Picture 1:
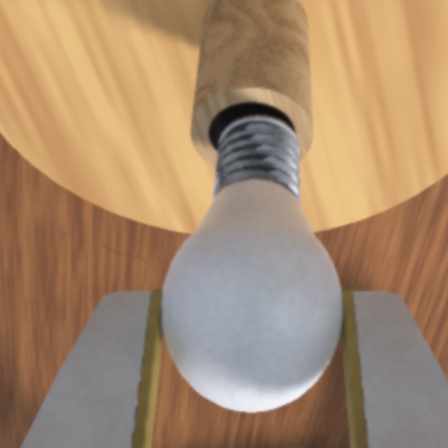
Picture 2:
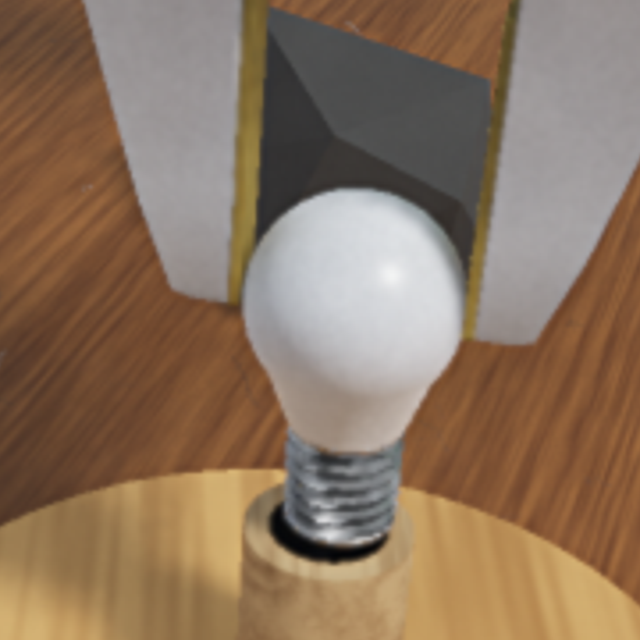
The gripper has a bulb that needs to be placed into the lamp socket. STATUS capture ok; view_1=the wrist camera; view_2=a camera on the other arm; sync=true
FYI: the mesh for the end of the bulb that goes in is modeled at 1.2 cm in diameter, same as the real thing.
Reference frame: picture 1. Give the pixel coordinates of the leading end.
(259, 143)
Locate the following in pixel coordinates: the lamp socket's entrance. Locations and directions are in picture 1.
(252, 134)
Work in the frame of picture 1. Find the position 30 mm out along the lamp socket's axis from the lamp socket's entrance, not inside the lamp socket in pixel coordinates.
(245, 328)
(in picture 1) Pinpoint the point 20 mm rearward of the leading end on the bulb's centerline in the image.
(253, 264)
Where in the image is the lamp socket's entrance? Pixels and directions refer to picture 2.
(328, 526)
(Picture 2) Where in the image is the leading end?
(340, 514)
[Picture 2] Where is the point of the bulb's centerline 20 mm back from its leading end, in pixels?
(351, 350)
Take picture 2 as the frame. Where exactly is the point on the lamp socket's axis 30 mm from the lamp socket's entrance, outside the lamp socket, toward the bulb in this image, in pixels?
(349, 276)
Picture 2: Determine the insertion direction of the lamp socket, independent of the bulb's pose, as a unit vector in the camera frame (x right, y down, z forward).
[-0.02, 0.83, 0.56]
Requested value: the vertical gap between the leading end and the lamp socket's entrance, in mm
1.8
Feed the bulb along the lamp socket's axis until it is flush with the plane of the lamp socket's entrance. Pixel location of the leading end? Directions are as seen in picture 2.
(338, 528)
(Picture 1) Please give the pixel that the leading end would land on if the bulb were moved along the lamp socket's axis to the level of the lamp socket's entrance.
(259, 134)
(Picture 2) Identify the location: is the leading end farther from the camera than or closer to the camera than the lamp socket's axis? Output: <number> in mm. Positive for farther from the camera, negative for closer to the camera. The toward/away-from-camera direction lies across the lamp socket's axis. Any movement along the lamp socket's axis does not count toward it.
-0.1
